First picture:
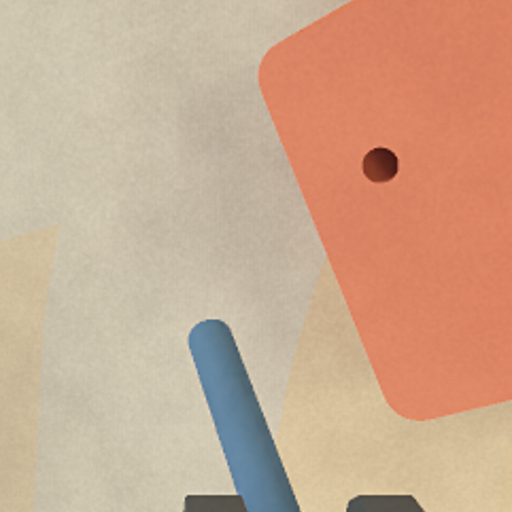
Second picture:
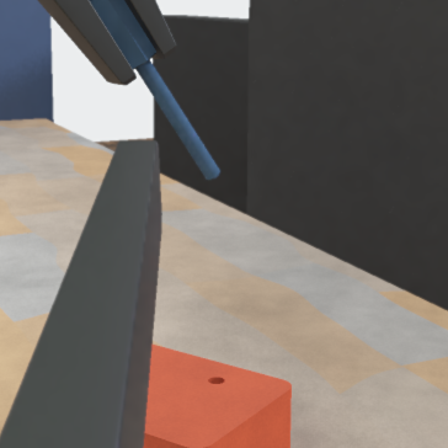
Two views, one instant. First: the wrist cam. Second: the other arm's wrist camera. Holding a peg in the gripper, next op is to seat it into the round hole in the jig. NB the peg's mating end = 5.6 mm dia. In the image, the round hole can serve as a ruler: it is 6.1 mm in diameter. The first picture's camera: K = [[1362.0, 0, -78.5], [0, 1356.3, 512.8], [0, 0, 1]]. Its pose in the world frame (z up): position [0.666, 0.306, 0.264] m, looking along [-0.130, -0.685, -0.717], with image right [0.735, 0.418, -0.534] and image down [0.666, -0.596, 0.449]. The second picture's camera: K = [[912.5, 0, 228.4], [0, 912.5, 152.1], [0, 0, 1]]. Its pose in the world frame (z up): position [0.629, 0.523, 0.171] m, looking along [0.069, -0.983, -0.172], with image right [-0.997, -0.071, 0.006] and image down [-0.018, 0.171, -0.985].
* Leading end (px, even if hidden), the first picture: (208, 335)
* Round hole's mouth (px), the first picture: (380, 165)
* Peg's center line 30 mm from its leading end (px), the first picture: (255, 464)
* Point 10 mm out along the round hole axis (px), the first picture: (362, 181)
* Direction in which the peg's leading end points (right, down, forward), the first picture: [0.00, -0.59, 0.81]
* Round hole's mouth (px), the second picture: (216, 380)
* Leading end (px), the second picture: (214, 176)
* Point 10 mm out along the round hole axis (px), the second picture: (216, 354)
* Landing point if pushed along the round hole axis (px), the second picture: (213, 377)
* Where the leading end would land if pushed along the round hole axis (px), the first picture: (377, 179)

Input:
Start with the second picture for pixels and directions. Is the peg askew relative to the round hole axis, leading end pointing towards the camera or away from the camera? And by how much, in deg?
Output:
Away, 11.0 degrees

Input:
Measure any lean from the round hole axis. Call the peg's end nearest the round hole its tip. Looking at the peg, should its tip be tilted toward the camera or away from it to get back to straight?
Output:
toward

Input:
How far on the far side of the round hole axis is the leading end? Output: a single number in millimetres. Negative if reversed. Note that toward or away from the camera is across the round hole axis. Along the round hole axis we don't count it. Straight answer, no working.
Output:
2

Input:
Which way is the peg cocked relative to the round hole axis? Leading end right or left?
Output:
Right

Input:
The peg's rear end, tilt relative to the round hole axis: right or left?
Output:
Left
